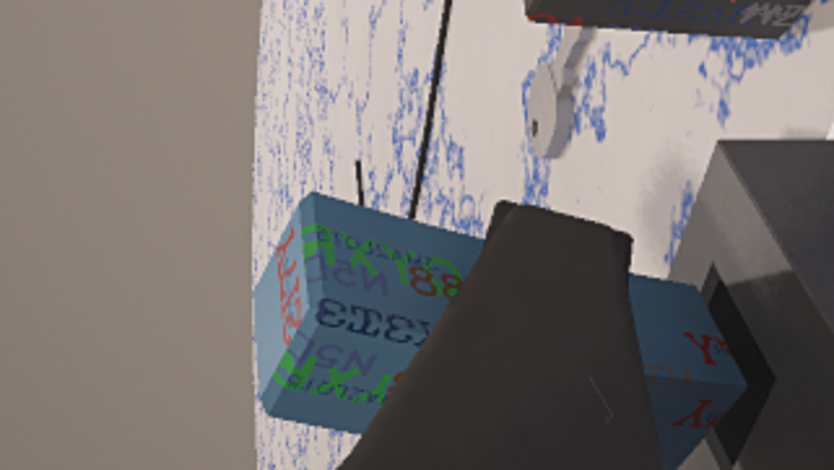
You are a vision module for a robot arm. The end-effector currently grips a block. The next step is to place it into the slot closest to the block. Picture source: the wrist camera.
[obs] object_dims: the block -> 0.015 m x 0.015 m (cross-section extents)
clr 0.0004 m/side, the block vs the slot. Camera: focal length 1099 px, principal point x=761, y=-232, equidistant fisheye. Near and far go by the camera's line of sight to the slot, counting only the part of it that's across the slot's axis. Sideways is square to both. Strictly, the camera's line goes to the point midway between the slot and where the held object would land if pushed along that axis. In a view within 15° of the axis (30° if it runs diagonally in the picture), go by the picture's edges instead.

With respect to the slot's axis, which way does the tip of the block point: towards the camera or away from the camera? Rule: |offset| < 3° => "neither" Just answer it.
away
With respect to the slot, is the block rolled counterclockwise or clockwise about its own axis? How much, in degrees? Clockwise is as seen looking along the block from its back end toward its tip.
0°
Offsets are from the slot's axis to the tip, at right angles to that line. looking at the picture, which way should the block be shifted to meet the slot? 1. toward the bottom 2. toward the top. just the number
2
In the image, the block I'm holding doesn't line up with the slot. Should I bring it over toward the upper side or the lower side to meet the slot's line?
upper
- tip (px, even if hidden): x=691, y=380
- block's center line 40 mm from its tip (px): x=336, y=315
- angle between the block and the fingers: 69°
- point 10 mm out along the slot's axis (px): x=632, y=379
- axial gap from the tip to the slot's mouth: 3.0 mm
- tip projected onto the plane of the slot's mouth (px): x=716, y=378
